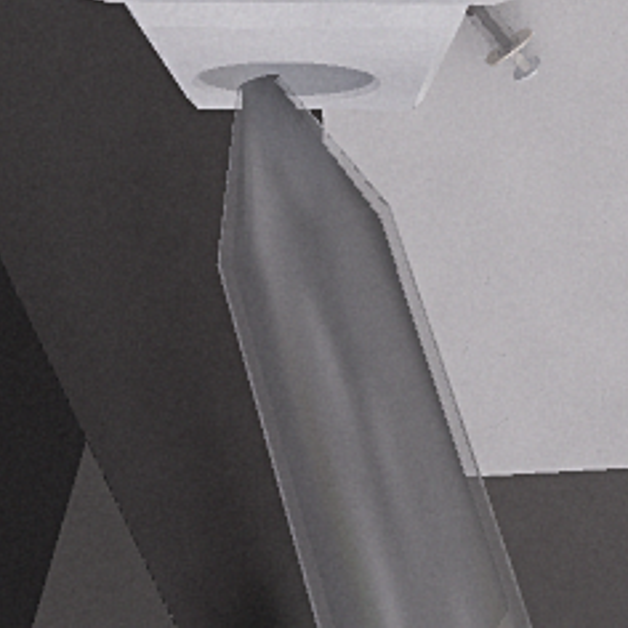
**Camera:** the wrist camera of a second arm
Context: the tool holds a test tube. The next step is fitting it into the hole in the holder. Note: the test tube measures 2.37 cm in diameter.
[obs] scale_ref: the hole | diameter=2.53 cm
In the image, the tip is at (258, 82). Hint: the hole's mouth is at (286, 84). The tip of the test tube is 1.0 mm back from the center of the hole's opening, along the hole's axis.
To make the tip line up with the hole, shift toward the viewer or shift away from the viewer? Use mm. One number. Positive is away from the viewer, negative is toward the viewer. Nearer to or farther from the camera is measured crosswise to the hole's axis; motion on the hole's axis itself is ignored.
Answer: 5.7
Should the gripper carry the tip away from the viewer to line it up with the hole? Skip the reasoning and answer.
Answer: yes
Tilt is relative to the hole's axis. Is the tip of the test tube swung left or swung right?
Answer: It's swung left.
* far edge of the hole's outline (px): (285, 101)
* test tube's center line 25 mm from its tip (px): (313, 263)
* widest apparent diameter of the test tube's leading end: 43 px
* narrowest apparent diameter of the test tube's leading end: 9 px
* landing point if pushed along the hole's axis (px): (258, 74)
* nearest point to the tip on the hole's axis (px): (286, 91)
